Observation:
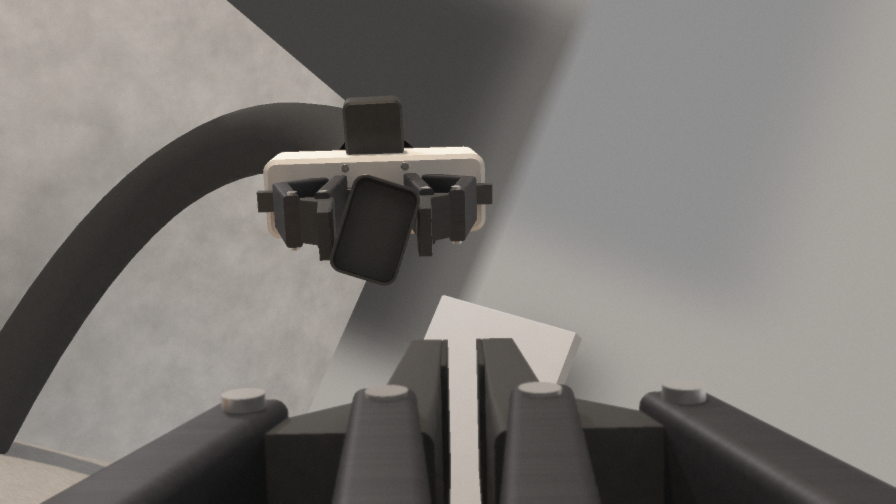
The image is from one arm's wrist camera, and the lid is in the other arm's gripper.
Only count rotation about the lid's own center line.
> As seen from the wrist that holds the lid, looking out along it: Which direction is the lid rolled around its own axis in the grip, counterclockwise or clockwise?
Counterclockwise

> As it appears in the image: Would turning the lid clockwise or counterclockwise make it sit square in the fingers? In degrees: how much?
Counterclockwise, 19.5°

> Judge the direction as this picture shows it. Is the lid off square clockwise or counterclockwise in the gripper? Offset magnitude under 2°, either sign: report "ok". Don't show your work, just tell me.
Clockwise
